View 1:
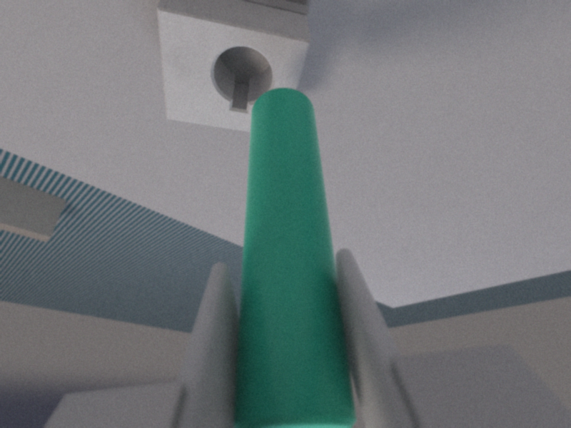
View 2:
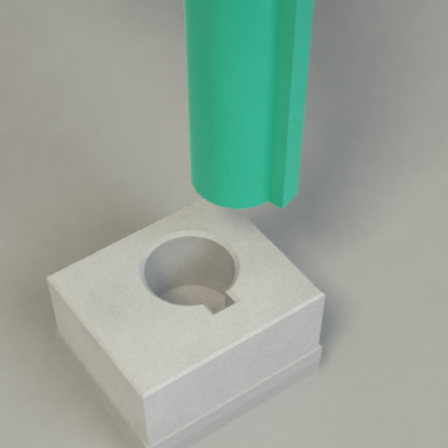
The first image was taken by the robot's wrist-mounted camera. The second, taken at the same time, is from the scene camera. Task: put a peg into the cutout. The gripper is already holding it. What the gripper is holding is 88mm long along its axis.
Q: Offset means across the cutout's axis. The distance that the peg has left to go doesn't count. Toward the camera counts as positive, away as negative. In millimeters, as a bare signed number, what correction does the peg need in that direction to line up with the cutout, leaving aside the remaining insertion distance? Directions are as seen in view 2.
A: 8.6

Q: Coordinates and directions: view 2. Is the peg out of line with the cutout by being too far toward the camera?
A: No

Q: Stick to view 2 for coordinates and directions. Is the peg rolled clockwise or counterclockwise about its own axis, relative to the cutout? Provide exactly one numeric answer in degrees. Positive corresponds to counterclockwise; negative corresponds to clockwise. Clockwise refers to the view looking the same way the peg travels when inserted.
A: 17
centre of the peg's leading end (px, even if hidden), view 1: [283, 114]
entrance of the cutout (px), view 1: [243, 77]
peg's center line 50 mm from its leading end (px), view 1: [287, 240]
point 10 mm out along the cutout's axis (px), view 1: [241, 93]
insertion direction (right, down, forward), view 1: [-0.03, -0.79, 0.61]
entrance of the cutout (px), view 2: [189, 266]
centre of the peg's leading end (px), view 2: [238, 177]
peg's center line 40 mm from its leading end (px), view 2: [240, 17]
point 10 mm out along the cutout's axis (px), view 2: [188, 237]
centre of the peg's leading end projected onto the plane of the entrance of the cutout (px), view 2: [237, 238]
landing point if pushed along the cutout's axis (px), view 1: [281, 82]

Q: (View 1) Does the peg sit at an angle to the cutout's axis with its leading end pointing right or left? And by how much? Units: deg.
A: 0°
